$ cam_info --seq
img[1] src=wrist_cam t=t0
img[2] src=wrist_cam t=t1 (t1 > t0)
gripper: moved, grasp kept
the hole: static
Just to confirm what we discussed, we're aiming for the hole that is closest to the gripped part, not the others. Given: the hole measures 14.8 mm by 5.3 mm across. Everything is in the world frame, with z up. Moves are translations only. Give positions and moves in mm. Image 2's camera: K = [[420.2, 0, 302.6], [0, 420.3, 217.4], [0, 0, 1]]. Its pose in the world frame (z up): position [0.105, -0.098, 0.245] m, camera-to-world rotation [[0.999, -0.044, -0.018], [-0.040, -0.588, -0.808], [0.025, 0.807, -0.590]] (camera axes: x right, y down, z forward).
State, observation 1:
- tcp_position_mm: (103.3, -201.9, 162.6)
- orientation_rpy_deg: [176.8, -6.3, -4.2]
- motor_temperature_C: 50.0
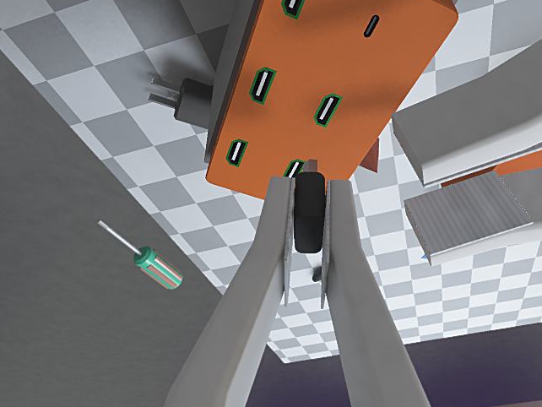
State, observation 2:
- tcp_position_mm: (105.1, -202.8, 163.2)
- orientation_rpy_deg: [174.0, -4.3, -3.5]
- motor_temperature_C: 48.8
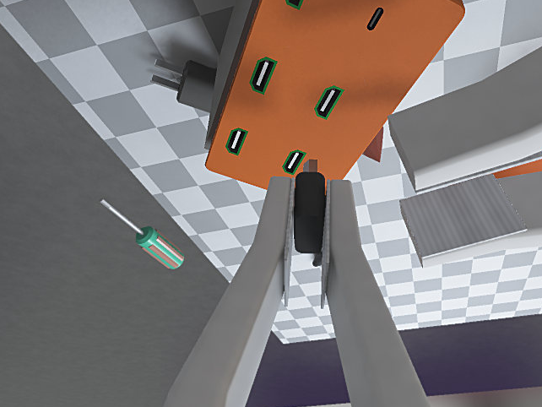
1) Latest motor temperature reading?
48.8 C

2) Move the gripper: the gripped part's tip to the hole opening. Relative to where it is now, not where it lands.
(8.8, -6.3, -45.8)

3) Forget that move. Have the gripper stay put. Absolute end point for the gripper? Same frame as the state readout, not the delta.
(105.1, -202.8, 163.2)
